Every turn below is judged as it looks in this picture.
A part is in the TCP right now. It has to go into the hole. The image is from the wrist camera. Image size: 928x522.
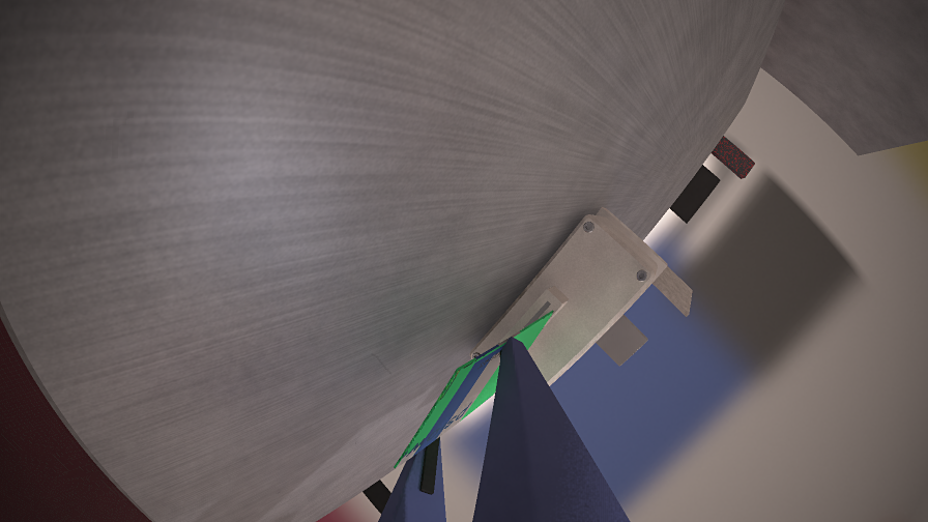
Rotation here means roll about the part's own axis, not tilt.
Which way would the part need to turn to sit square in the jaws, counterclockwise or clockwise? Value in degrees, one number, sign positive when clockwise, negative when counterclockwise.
+9.6
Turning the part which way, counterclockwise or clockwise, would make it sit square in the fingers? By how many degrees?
Clockwise, 9.6°
